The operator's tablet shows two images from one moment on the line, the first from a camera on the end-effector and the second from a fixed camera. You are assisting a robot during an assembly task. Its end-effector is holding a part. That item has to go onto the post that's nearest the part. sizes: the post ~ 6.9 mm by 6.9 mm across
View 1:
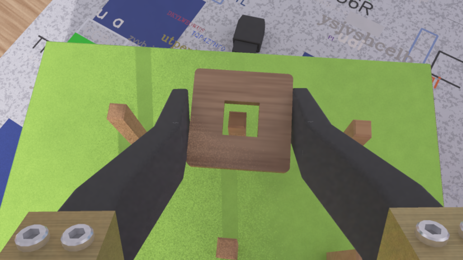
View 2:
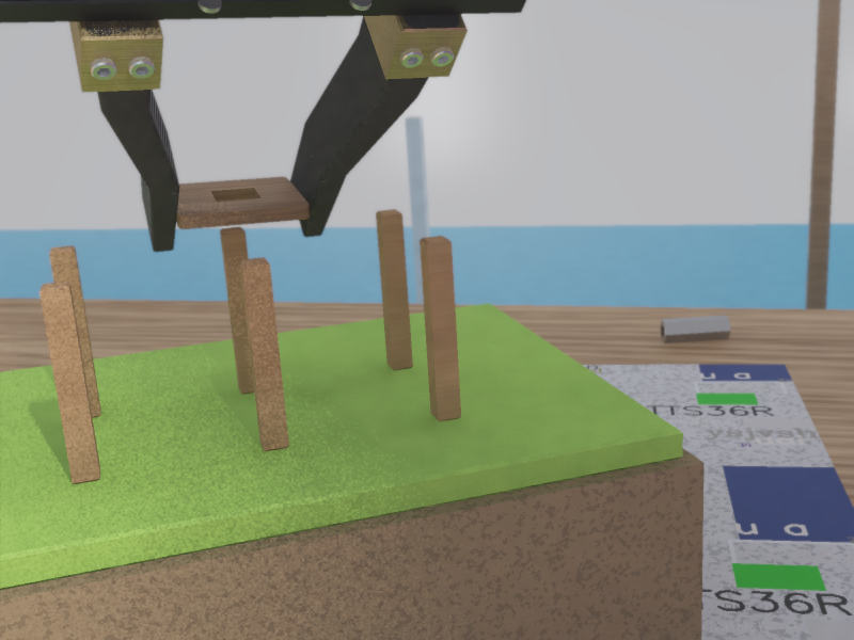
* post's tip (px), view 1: [237, 119]
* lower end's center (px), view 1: [240, 121]
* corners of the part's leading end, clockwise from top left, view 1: [196, 71], [291, 78], [288, 173], [187, 166]
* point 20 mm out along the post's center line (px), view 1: [236, 98]
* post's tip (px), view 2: [232, 228]
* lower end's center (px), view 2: [236, 208]
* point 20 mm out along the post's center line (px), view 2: [224, 162]
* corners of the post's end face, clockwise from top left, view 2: [222, 228], [240, 226], [242, 229], [224, 231]
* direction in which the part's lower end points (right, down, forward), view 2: [0.00, 0.93, 0.36]
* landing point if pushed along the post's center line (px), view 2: [239, 230]
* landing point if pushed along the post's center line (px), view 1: [240, 127]

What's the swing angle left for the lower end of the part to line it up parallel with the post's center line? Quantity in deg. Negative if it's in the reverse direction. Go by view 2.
-3

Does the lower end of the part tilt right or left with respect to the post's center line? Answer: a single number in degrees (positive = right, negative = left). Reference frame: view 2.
-3

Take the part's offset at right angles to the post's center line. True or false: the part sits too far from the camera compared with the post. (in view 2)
False

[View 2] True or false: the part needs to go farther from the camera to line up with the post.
True

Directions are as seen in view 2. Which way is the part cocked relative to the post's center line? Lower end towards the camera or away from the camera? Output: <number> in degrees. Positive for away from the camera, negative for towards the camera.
6

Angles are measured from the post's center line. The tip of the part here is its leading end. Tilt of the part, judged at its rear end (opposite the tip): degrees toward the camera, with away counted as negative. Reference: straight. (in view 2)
6°

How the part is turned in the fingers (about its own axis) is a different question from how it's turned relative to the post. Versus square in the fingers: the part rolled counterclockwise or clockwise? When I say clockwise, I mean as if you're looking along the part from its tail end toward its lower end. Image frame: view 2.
clockwise

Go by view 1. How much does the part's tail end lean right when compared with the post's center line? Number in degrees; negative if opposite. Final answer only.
1

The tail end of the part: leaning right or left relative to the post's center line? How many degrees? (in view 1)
right, 1°
